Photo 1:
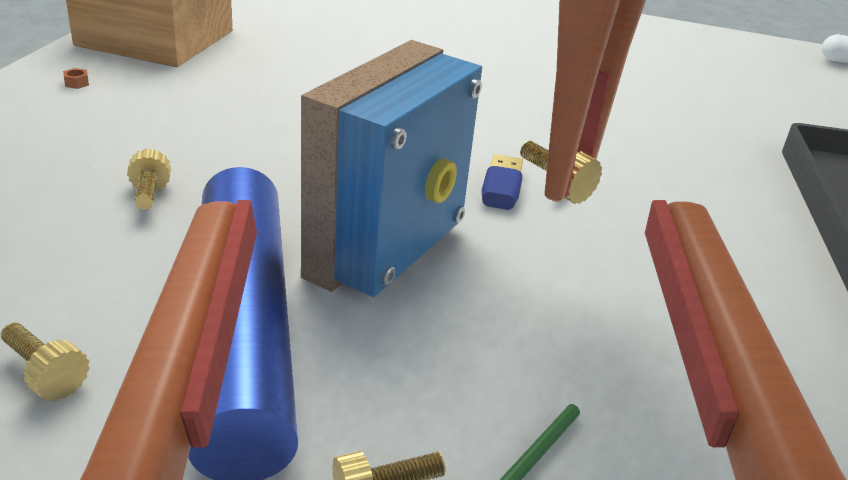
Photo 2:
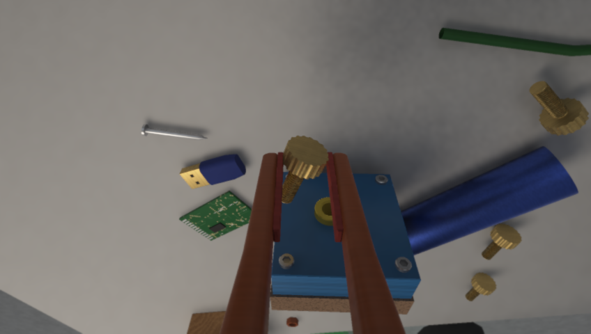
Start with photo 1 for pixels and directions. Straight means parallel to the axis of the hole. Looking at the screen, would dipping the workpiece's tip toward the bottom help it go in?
Yes

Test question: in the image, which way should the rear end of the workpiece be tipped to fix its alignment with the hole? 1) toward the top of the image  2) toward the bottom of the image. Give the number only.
1

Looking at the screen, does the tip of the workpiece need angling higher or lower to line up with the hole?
Lower

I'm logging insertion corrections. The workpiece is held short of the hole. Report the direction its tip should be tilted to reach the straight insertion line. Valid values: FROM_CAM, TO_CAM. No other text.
TO_CAM

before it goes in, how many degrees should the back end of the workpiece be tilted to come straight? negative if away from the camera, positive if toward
-17.1°

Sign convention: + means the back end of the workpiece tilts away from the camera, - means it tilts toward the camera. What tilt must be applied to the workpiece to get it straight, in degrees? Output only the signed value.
+17.1

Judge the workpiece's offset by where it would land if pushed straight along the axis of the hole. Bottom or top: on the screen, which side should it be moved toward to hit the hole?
bottom

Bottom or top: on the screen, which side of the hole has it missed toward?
top

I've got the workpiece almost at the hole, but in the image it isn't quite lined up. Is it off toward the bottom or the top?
top

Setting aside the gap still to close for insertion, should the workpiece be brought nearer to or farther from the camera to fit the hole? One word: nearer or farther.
nearer

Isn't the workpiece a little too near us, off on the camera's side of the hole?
No

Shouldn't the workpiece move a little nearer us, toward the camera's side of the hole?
Yes
